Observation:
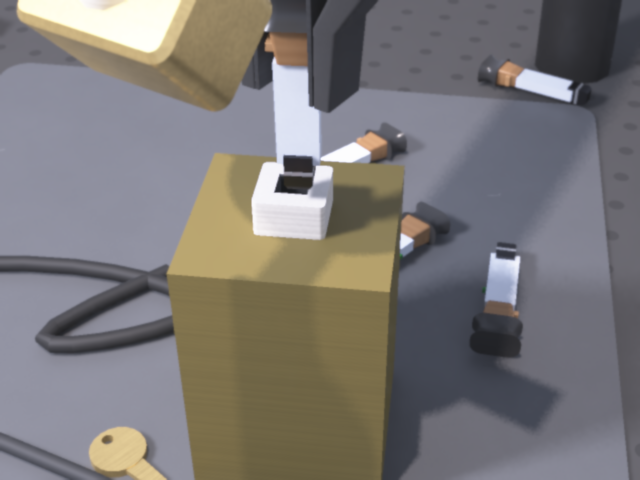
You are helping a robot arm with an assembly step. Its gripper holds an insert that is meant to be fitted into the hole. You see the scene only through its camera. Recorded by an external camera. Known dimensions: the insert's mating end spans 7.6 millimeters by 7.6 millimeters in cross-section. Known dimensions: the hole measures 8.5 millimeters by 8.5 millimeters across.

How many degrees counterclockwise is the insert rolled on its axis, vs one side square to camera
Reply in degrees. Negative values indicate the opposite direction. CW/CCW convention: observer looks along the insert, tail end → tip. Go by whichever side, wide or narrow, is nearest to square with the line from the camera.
-8

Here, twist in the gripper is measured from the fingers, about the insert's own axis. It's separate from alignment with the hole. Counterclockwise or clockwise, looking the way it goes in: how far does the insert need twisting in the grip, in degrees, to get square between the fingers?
clockwise, 28 degrees

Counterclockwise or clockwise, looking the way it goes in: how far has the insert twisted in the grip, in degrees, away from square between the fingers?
counterclockwise, 28 degrees

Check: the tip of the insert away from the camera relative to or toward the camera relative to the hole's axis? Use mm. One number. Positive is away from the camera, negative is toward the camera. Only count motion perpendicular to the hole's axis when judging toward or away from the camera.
-6.4

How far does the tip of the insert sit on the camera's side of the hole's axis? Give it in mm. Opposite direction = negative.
6.4

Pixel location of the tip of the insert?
(300, 182)

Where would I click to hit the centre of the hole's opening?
(293, 184)

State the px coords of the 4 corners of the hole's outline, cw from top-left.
(280, 174), (310, 176), (306, 194), (275, 191)

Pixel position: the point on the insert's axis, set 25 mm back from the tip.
(297, 100)

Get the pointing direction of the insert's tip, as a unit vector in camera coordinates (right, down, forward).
[0.01, 0.79, 0.61]

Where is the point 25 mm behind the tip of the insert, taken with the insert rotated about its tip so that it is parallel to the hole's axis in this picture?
(298, 100)

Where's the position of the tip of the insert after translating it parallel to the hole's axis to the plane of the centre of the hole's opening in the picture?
(300, 197)
